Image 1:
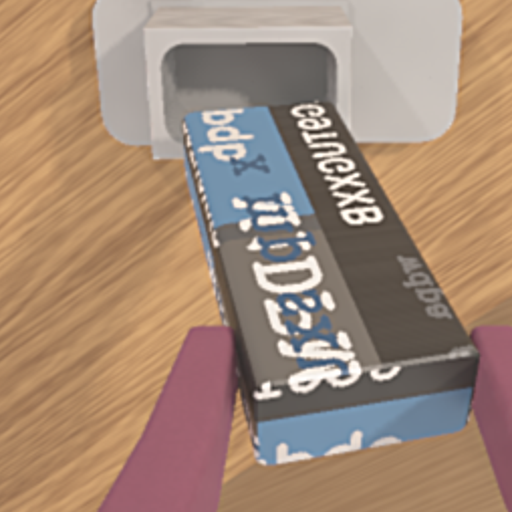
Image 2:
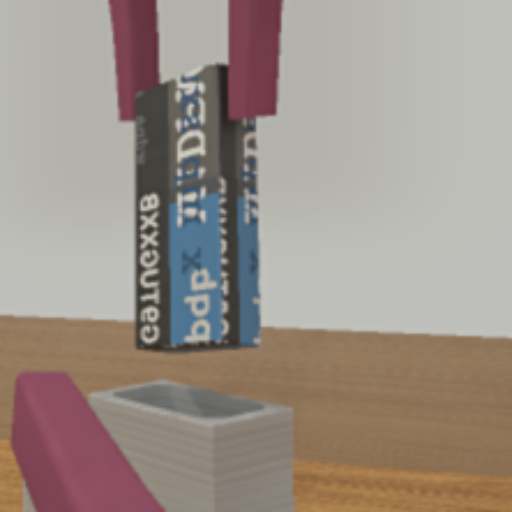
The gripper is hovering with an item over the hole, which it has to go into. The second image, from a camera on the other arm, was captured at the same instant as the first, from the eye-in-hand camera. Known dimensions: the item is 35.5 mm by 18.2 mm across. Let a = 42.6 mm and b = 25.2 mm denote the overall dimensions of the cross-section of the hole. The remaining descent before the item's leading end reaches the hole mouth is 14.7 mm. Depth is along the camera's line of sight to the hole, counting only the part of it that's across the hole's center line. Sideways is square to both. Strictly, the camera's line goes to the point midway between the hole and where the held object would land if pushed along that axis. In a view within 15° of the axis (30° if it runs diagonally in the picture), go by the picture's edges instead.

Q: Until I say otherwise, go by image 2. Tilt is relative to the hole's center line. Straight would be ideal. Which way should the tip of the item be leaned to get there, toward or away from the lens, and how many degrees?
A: Away from the lens, 17°
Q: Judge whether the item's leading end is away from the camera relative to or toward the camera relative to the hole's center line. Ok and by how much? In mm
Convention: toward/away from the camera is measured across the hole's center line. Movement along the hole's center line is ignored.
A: away, 6.9 mm
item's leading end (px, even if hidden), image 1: [260, 141]
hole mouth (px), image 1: [250, 94]
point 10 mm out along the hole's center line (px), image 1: [249, 105]
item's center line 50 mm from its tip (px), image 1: [312, 271]
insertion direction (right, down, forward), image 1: [-0.05, -0.40, 0.92]
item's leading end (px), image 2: [195, 348]
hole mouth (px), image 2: [185, 400]
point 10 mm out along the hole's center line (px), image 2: [184, 367]
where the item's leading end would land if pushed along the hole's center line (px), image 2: [196, 395]
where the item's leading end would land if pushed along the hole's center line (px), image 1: [260, 123]
